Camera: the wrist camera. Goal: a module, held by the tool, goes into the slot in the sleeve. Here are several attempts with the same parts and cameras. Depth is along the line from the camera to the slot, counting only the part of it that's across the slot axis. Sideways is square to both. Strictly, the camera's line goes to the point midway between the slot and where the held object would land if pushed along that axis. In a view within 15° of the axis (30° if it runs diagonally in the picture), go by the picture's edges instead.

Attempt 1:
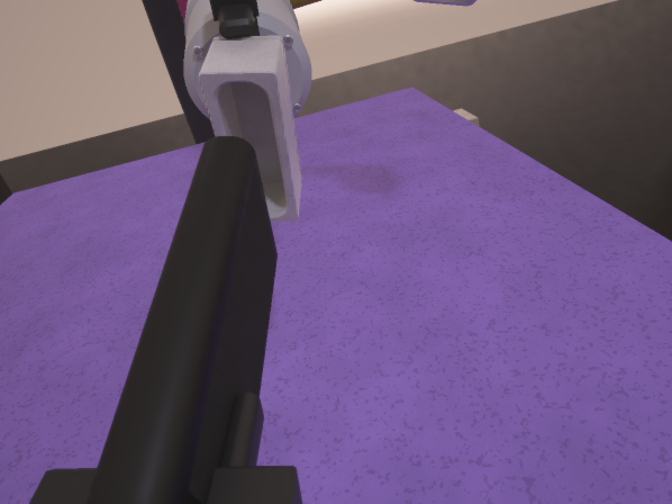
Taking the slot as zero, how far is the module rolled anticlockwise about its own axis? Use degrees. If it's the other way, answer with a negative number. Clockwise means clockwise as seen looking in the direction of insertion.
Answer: 0
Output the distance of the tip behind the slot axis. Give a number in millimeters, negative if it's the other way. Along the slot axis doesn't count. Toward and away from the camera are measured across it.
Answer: 0.0
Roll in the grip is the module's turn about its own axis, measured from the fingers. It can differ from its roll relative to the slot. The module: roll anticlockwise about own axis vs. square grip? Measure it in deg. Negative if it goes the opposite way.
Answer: 0
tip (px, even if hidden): (244, 208)

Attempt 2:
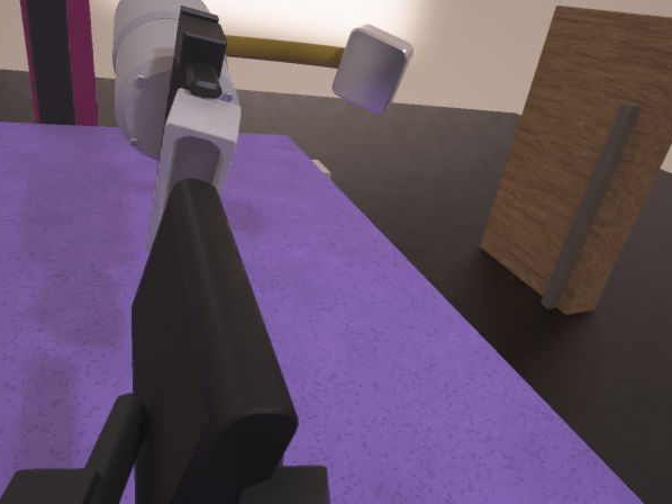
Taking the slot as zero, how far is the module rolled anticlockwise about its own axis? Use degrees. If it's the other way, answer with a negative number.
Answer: -8
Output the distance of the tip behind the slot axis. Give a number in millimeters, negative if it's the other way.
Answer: -4.3
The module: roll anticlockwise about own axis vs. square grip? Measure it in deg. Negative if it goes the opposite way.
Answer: -29
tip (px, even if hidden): (173, 254)

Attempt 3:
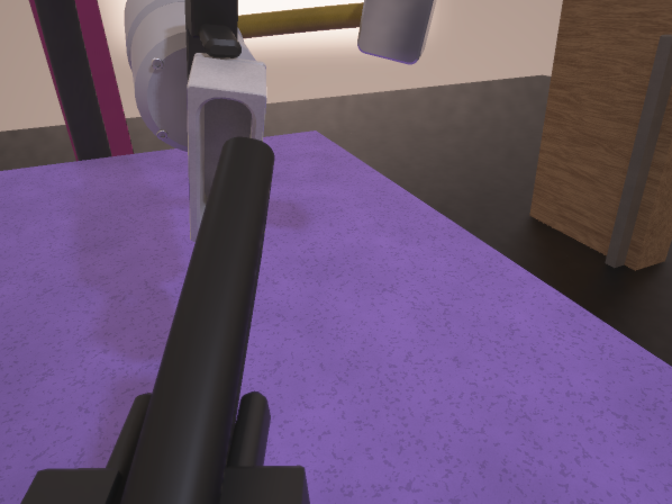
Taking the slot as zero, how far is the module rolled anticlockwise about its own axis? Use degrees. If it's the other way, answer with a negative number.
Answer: 0
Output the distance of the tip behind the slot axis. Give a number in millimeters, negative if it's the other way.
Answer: -4.0
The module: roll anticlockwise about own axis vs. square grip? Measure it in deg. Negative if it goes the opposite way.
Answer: -14
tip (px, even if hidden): (244, 208)
